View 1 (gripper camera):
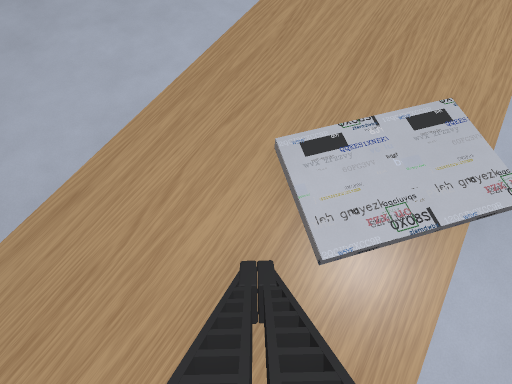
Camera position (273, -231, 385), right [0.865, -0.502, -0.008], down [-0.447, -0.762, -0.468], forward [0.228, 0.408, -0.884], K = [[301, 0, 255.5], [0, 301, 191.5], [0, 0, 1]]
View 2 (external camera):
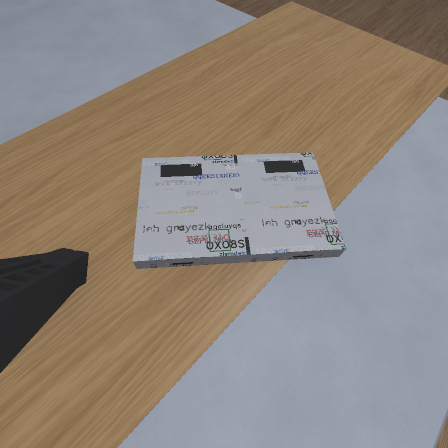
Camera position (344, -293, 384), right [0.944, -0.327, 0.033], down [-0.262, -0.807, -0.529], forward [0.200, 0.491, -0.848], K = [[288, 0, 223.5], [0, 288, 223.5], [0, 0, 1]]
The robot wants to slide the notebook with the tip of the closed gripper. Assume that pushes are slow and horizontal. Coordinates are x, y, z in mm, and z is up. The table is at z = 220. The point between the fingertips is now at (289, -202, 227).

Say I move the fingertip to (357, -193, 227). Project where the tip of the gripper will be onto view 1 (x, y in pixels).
(351, 203)

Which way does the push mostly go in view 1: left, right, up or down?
right

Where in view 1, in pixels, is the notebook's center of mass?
(392, 172)

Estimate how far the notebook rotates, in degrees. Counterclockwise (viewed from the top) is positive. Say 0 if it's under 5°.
0
